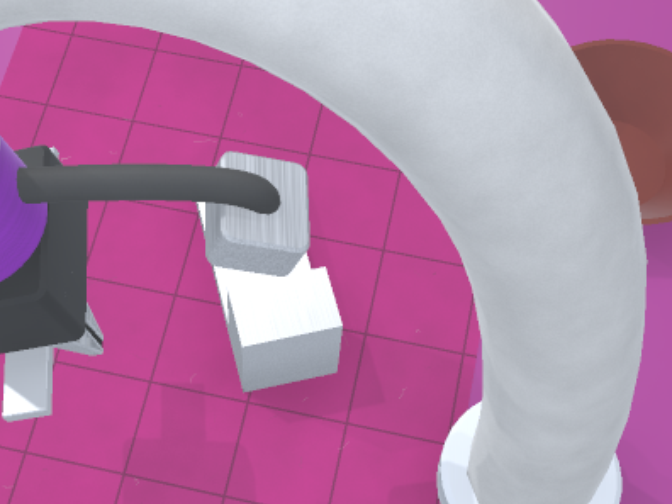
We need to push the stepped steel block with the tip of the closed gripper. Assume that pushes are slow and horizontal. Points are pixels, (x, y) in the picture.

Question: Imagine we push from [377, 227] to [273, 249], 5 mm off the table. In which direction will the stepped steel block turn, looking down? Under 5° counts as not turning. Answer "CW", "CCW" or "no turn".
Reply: CCW
